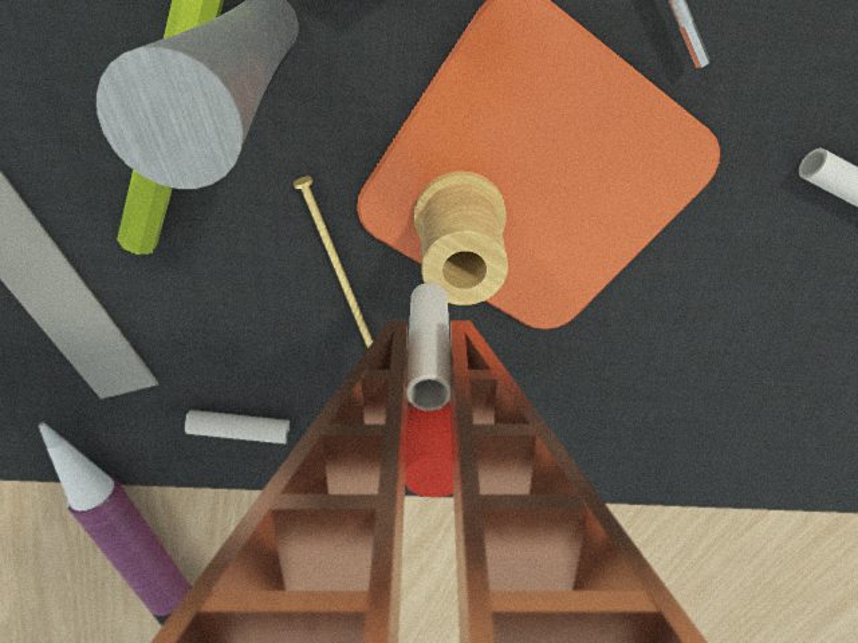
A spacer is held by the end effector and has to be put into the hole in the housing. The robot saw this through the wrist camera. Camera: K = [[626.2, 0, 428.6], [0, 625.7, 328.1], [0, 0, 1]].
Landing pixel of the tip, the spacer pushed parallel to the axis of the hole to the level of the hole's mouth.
(429, 274)
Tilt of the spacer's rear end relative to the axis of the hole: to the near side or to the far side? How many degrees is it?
near side, 4 degrees
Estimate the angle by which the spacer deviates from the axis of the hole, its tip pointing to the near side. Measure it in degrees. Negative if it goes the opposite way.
-4
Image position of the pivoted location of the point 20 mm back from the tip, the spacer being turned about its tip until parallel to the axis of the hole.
(429, 360)
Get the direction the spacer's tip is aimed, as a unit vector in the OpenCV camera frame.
[0.00, -0.54, 0.84]
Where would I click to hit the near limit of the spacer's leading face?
(428, 282)
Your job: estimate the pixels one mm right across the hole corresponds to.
4.6
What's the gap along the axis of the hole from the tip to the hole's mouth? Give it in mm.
9.7 mm
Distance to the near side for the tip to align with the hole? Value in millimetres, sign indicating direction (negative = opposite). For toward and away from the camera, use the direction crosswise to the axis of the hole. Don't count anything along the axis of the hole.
+0.6
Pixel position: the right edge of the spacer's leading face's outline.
(447, 298)
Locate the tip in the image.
(429, 298)
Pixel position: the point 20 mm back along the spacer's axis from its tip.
(429, 353)
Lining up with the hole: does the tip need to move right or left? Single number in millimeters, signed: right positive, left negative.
+7.9
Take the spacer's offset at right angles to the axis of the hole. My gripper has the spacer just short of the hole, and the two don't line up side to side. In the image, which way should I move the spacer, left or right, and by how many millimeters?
Right, 7.9 mm
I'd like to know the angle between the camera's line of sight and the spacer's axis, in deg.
30 degrees
